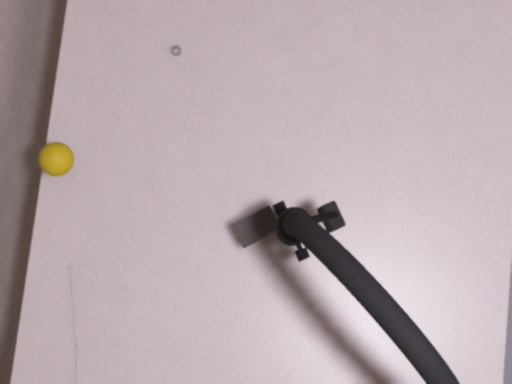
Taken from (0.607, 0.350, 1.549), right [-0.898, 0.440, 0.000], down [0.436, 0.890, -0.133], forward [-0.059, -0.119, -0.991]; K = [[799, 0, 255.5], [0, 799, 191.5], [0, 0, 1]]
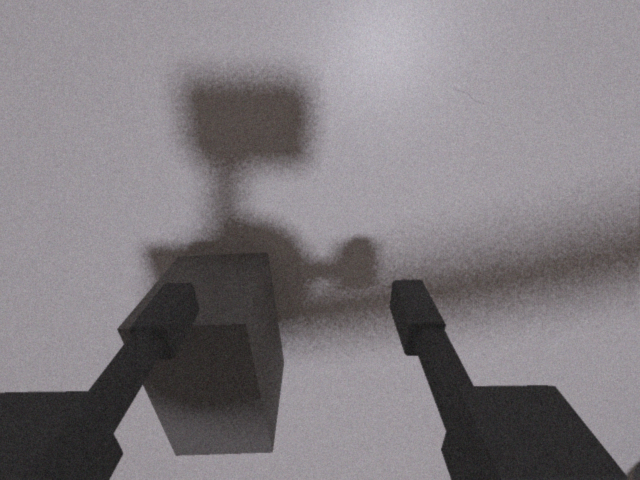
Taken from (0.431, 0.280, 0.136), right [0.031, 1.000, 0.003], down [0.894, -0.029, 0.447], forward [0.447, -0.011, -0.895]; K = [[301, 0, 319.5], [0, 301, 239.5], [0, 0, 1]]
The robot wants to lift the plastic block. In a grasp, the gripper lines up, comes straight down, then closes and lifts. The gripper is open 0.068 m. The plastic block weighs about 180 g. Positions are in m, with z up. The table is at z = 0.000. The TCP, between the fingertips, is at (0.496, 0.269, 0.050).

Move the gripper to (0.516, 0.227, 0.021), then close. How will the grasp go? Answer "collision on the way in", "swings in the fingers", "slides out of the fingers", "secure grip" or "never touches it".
secure grip
